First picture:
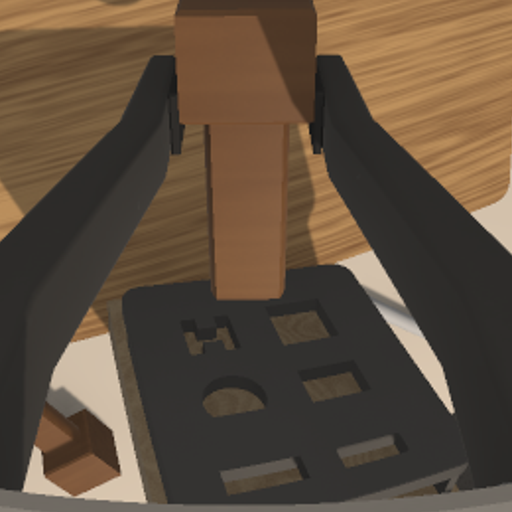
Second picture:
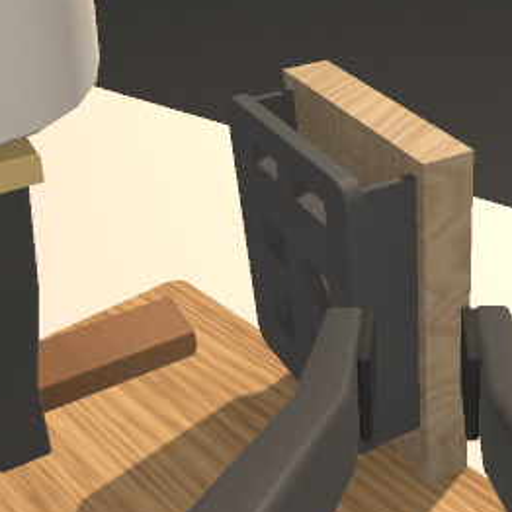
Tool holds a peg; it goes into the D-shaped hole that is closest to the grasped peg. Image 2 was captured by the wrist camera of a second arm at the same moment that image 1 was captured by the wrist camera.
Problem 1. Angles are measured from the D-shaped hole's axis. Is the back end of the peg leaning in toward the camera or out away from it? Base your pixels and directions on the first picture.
toward

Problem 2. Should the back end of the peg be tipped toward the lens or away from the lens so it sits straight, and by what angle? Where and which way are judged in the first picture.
Away from the lens, 3.0°

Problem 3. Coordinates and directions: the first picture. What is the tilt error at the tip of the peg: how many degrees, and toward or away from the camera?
3.0° away from the camera

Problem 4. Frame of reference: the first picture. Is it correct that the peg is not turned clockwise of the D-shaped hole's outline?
No

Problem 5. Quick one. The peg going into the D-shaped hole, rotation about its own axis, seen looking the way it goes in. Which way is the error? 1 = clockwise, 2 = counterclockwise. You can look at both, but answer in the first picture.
1

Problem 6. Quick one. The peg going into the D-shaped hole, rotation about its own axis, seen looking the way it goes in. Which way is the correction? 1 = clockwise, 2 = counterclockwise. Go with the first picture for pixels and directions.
2

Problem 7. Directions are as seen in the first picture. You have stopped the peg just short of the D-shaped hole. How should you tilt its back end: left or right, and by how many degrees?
Right, 4.8°
